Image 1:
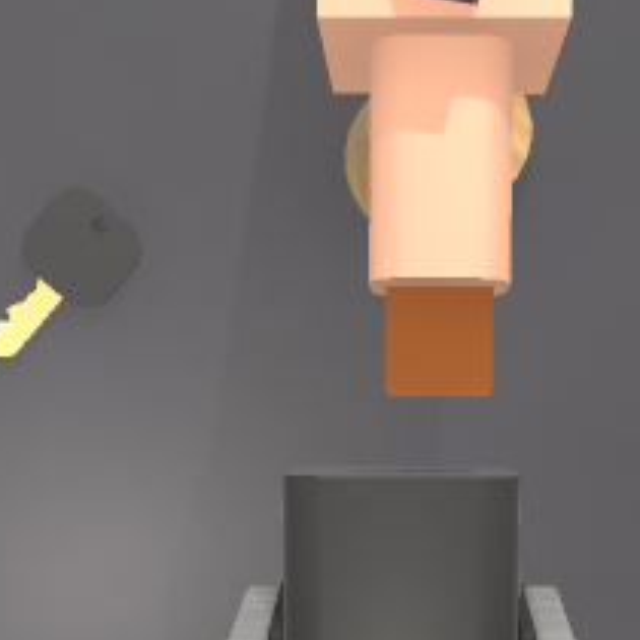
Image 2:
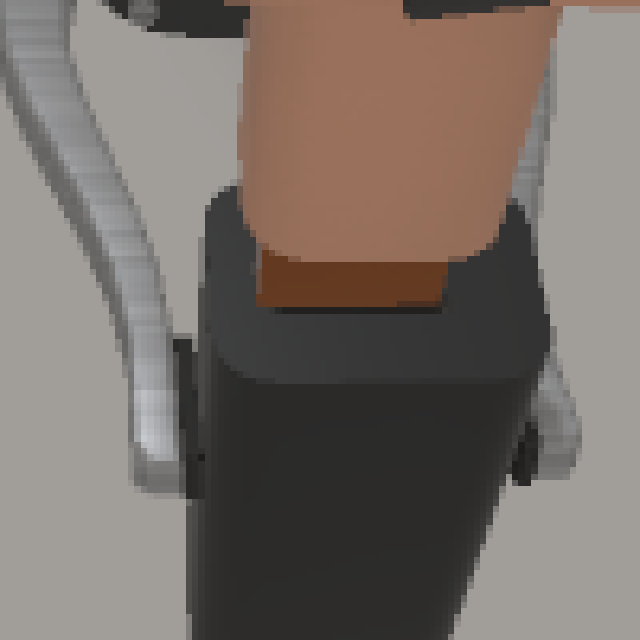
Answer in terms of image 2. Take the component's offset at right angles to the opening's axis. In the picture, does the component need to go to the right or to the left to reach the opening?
It needs to go to the right.
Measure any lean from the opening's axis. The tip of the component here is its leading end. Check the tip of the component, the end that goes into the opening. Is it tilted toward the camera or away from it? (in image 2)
Away from it
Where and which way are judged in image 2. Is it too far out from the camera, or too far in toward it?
Too far in toward the camera, 9 mm.
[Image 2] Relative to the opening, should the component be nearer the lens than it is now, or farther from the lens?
Farther
